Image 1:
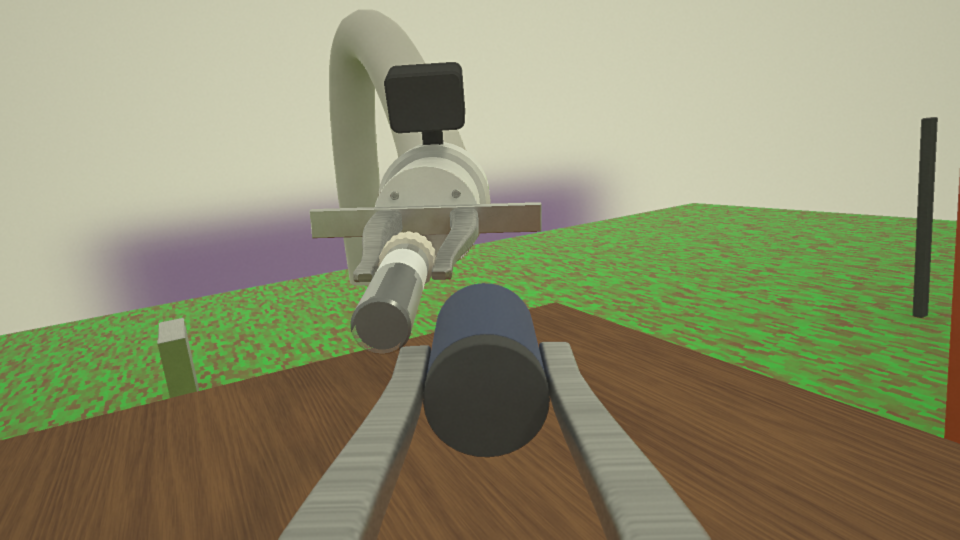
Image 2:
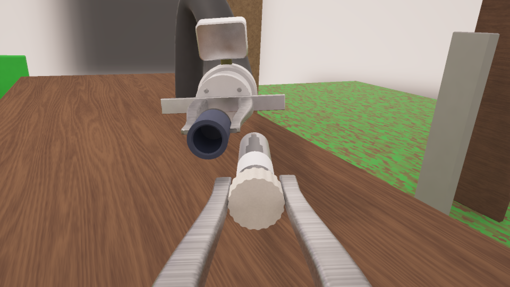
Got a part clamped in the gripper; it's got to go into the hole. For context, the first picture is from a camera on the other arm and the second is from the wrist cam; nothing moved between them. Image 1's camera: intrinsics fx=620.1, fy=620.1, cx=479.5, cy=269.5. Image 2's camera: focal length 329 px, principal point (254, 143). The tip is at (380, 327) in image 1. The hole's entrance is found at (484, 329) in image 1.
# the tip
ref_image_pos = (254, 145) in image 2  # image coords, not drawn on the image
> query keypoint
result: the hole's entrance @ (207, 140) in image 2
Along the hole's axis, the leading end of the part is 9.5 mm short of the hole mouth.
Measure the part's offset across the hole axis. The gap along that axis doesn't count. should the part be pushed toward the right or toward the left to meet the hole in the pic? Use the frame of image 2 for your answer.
toward the left
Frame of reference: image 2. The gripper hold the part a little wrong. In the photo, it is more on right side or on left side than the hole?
Right side
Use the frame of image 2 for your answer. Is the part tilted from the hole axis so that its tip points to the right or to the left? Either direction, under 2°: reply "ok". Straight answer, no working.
ok
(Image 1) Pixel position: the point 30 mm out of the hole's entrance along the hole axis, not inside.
(483, 295)
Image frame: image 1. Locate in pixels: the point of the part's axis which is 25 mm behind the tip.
(391, 300)
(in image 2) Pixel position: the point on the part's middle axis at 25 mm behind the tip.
(254, 158)
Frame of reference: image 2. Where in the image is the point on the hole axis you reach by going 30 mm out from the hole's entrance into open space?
(200, 154)
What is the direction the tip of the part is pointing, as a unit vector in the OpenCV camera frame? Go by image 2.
[-0.01, -0.28, 0.96]
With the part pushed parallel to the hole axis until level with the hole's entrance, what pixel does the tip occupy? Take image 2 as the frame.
(254, 141)
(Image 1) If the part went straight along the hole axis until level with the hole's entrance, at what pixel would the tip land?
(375, 340)
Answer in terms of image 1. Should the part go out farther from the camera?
No
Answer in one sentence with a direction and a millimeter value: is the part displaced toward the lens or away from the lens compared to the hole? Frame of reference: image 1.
It is displaced 9 mm away from the lens.
